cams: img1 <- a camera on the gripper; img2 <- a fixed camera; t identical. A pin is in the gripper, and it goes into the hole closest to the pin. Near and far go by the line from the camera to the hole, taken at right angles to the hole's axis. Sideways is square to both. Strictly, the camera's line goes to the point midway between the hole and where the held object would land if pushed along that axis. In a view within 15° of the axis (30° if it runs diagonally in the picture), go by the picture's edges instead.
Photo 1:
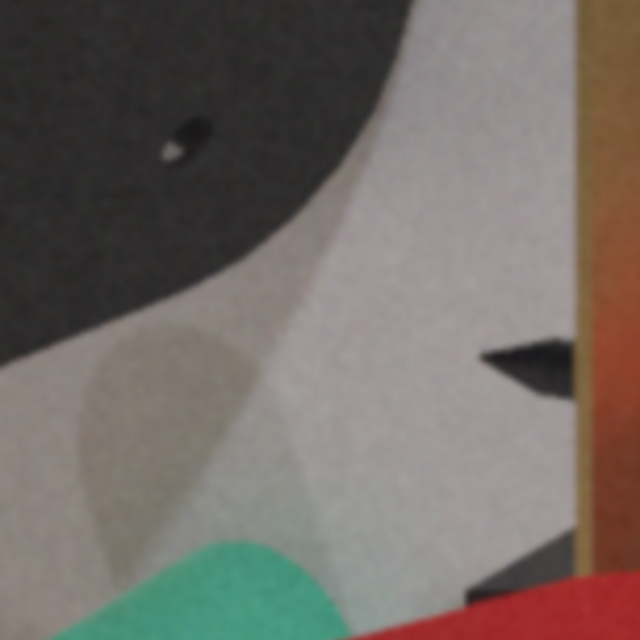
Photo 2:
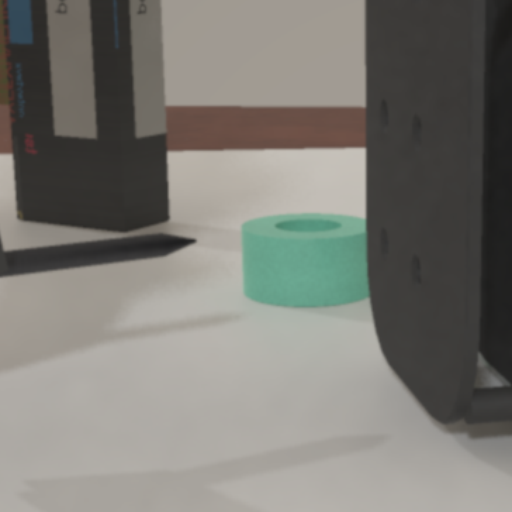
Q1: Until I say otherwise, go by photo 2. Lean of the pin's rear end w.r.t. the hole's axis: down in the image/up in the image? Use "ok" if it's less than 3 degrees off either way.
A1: down

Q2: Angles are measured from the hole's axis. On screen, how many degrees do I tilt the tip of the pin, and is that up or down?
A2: 4.1°, down

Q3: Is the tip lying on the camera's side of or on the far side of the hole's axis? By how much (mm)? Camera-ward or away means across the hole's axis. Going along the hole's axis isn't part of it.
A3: far side, 2.3 mm

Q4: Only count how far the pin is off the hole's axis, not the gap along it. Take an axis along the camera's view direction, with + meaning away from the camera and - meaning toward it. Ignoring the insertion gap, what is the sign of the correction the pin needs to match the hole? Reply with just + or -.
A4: -

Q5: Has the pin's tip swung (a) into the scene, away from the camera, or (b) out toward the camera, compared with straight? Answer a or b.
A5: a

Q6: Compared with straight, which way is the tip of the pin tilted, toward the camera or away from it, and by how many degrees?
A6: Away from the camera, 18.9°

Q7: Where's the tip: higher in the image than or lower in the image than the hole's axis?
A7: higher
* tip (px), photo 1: [480, 356]
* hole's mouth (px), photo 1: [195, 144]
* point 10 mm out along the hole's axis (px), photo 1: [292, 198]
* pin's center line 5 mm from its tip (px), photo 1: [540, 365]
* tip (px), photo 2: [196, 240]
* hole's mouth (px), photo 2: [384, 243]
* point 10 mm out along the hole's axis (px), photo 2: [324, 246]
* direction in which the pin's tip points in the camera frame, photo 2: [0.82, -0.14, 0.56]
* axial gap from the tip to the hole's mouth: 30.3 mm
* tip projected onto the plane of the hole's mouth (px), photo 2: [380, 232]
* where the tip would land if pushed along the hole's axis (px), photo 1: [171, 180]
